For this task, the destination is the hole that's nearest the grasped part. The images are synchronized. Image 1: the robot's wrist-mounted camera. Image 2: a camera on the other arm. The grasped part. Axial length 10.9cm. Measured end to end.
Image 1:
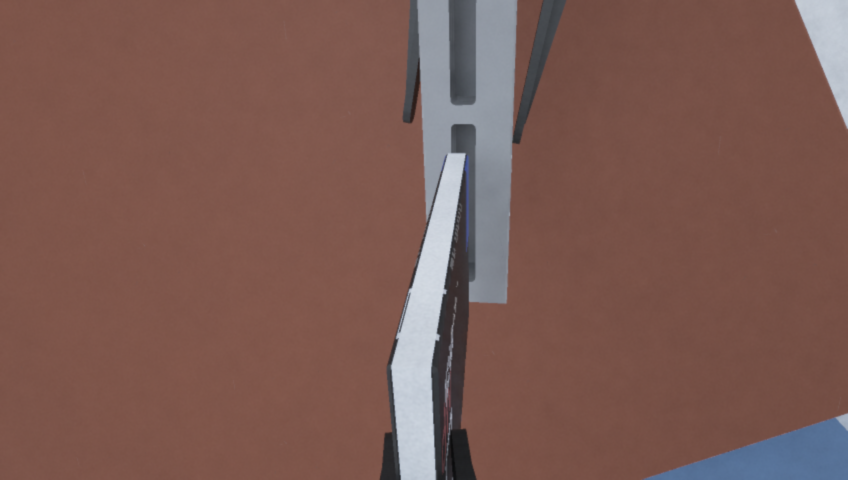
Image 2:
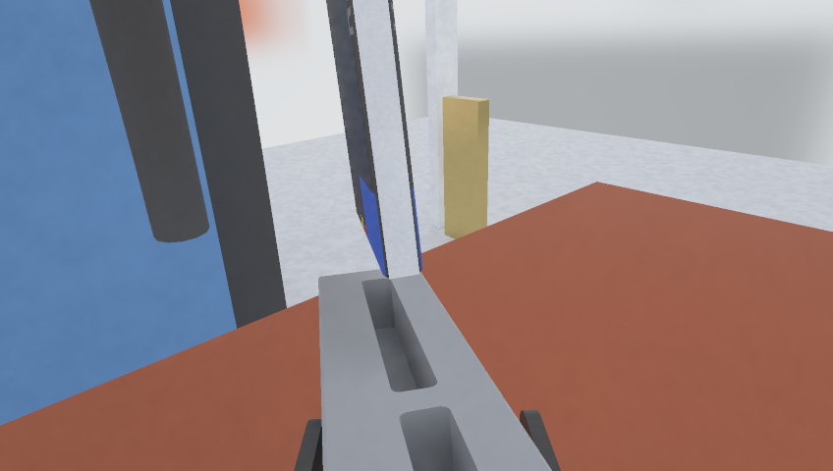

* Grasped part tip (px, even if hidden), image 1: [457, 241]
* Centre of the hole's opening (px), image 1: [463, 208]
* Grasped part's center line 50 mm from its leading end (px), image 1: [447, 320]
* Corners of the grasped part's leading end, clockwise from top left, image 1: [447, 154], [466, 154], [467, 316], [450, 315]
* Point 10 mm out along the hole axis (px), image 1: [461, 218]
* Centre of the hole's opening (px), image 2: [390, 320]
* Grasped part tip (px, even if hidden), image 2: [382, 236]
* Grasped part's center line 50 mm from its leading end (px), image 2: [354, 24]
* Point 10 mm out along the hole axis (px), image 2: [387, 283]
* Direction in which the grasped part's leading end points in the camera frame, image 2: [0.11, 0.96, 0.26]
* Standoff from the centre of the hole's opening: 21 mm
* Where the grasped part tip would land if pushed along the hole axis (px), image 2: [389, 314]
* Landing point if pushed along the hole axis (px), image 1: [463, 217]
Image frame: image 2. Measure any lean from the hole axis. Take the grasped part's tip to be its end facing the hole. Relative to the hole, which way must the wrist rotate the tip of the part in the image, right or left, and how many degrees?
Left, 3 degrees
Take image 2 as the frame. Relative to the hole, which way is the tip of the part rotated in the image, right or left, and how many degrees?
Right, 3 degrees
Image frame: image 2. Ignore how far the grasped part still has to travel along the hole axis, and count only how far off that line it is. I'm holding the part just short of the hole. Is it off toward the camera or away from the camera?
It's off away from the camera.
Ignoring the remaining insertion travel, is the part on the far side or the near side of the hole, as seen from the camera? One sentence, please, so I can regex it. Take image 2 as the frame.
It is on the far side.
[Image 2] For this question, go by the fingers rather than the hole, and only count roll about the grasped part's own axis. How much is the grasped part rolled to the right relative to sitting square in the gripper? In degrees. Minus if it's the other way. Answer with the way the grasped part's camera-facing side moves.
0
